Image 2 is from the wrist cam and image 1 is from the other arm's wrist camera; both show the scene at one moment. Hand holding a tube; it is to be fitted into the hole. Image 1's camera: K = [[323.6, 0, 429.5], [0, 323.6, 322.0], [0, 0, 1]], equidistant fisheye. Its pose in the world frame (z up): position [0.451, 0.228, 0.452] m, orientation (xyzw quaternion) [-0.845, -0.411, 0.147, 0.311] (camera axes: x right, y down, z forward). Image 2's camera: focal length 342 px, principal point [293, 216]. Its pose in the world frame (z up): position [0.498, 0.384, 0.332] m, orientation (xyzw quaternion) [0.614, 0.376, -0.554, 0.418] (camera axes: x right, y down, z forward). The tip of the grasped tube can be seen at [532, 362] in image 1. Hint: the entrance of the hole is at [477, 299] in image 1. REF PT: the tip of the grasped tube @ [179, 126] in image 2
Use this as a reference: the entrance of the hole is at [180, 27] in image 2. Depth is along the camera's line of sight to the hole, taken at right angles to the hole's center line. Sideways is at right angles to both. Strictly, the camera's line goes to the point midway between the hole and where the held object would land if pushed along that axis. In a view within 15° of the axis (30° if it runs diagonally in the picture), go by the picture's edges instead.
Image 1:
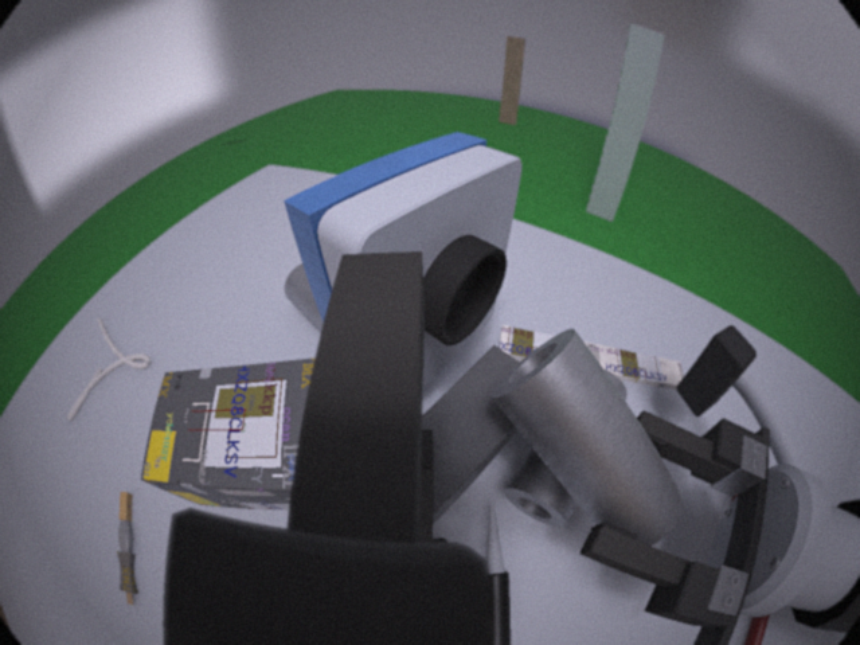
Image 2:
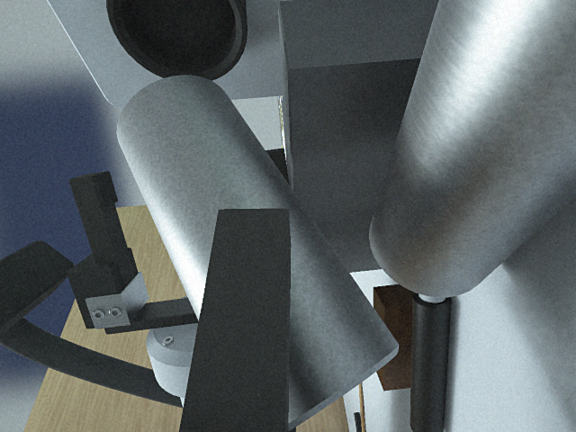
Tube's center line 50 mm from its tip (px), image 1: [606, 461]
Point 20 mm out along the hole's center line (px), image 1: [518, 324]
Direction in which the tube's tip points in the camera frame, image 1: [-0.63, -0.77, 0.11]
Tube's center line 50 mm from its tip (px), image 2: [250, 252]
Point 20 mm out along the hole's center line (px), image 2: [176, 63]
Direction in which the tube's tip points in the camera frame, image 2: [-0.51, -0.77, 0.39]
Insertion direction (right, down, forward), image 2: [-0.10, -0.85, 0.52]
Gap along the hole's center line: 33 mm
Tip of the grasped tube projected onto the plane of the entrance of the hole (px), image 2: [185, 62]
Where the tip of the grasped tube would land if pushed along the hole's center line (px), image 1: [457, 313]
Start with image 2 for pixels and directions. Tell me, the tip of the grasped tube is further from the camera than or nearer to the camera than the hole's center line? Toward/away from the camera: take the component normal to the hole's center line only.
Further
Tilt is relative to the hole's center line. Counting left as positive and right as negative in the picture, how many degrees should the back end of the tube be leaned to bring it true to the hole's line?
24°
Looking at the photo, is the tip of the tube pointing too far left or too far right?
It's pointing too far left.
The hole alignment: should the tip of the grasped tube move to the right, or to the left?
Left
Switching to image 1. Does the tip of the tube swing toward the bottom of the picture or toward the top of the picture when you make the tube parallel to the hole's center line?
Down
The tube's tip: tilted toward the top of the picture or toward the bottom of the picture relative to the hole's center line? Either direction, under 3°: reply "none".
Up
